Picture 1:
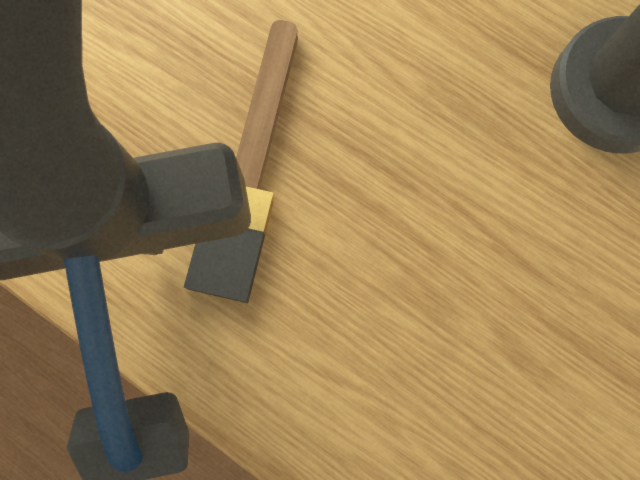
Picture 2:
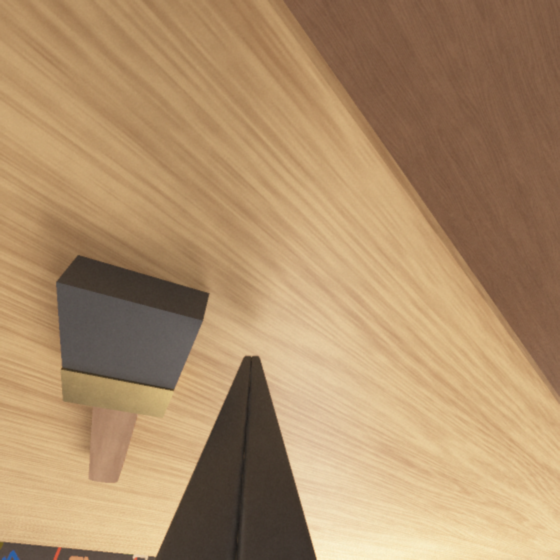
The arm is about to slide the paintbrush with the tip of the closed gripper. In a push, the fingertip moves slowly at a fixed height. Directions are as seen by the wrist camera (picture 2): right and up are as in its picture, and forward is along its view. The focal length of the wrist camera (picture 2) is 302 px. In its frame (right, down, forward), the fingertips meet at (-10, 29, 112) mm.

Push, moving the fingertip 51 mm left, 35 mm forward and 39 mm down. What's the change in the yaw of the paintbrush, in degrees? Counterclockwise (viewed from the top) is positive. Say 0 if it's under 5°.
0

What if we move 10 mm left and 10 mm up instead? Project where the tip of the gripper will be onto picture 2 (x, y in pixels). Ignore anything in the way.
(224, 331)

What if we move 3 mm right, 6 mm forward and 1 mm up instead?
(261, 350)

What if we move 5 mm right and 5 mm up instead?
(264, 343)
